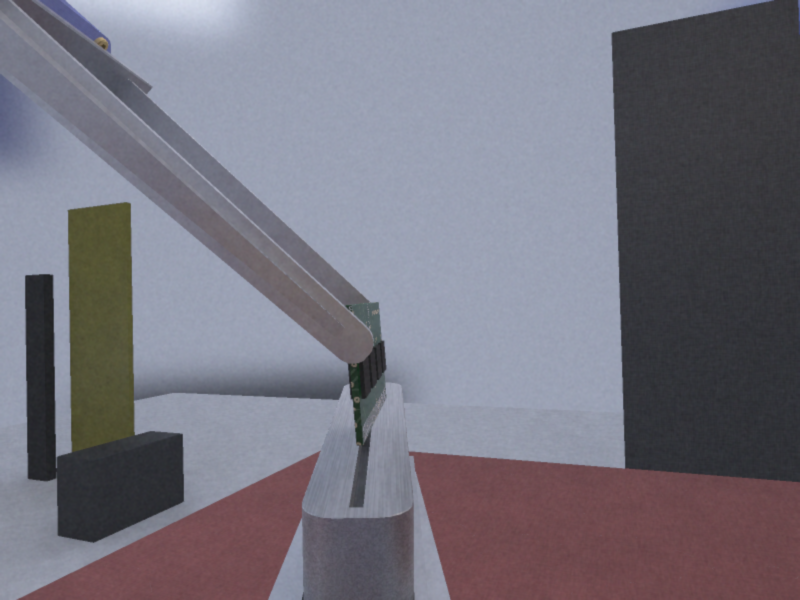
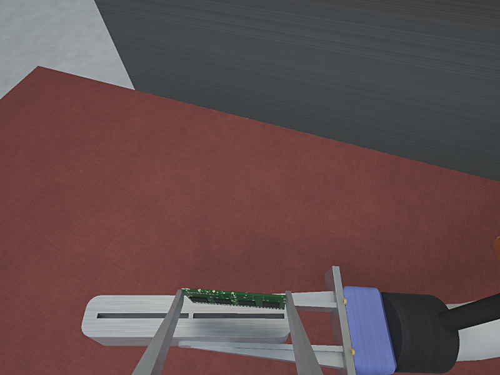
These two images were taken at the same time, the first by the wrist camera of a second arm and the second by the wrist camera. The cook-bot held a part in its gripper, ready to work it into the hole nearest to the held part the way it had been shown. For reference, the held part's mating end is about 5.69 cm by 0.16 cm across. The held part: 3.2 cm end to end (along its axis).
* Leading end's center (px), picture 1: (374, 417)
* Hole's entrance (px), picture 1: (362, 460)
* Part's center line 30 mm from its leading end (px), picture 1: (365, 310)
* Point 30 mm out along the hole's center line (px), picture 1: (361, 354)
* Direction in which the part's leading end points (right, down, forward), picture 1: [0.08, 1.00, 0.00]
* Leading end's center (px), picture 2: (238, 305)
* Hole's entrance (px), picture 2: (238, 315)
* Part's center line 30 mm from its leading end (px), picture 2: (233, 293)
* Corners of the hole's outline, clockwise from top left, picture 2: (193, 313), (284, 313), (284, 318), (192, 318)
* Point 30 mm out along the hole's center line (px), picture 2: (237, 302)
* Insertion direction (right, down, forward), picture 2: [-0.01, 0.57, 0.82]
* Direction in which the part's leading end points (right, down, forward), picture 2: [0.06, 0.50, 0.86]
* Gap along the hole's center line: 12.1 mm
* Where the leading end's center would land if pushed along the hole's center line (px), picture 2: (238, 310)
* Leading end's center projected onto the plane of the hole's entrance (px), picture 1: (374, 460)
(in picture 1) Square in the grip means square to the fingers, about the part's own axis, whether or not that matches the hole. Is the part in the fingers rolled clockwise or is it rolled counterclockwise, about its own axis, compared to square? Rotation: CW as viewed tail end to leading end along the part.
Clockwise
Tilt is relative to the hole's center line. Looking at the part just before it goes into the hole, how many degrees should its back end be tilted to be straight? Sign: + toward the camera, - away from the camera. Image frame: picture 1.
+4.1°
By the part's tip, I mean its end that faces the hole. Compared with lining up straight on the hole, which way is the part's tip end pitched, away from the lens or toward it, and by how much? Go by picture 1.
Toward the lens, 4.1°
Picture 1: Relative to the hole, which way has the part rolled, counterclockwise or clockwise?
Clockwise
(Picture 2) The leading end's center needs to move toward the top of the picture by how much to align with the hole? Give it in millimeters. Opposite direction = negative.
-3.4
